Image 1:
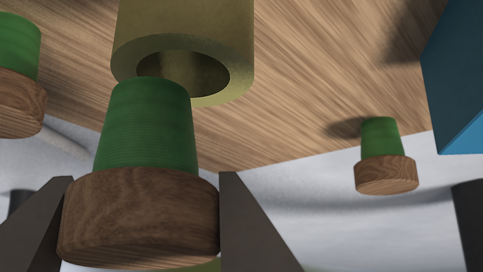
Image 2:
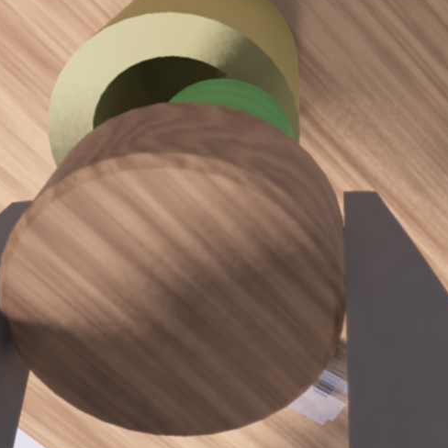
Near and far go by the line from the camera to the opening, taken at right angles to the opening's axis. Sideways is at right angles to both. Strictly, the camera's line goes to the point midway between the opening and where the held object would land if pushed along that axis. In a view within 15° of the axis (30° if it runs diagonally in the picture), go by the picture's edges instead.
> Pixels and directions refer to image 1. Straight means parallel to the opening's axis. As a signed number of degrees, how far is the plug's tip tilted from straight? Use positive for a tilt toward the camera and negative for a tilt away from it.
-5°

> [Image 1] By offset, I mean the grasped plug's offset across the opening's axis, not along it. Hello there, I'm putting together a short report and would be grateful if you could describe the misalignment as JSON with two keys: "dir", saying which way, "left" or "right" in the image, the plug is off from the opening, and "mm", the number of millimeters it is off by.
{"dir": "left", "mm": 7.3}

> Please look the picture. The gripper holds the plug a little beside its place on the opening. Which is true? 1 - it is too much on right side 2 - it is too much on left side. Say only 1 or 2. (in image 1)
2

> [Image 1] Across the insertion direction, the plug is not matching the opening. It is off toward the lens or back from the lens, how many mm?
Back from the lens, 1.8 mm.

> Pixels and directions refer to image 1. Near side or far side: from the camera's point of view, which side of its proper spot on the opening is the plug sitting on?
Far side

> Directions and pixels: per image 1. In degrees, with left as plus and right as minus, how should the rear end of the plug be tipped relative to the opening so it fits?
+2°

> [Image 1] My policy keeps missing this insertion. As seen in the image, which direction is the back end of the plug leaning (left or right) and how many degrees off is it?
Right, 2 degrees
